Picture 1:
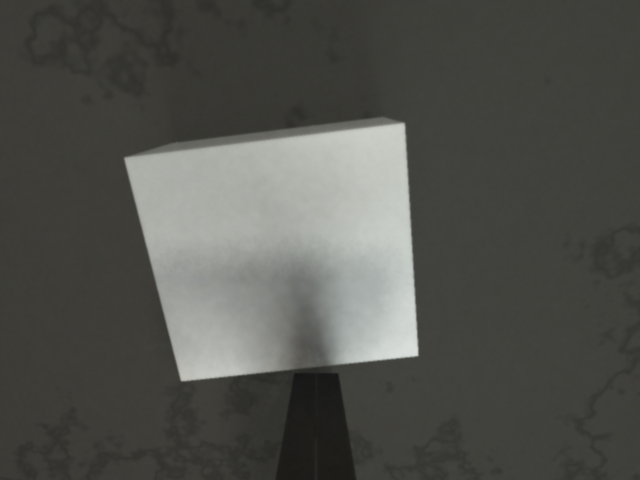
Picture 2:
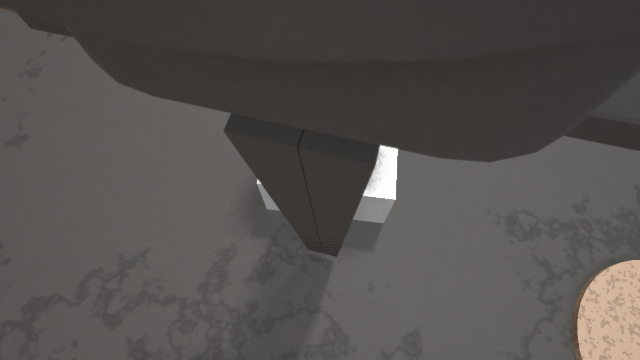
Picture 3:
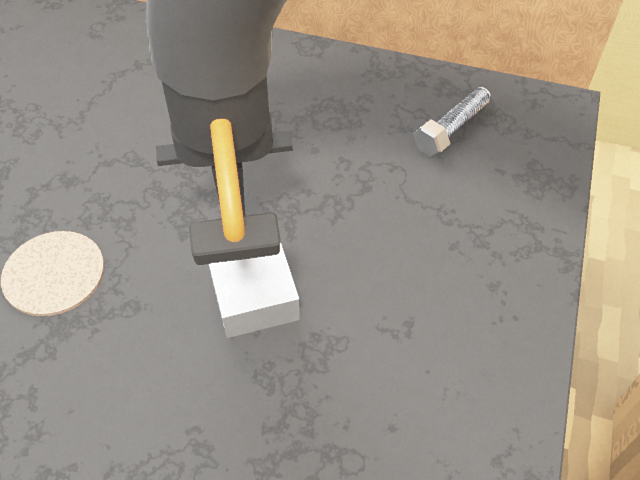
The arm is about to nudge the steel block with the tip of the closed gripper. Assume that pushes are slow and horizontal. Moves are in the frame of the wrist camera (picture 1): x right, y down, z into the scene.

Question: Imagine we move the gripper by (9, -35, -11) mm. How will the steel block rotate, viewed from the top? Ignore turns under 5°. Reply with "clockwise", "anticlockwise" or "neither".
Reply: anticlockwise

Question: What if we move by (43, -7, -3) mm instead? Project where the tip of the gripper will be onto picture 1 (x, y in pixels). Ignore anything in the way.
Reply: (450, 363)

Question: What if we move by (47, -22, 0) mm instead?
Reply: (462, 311)

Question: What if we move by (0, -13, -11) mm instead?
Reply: (315, 348)
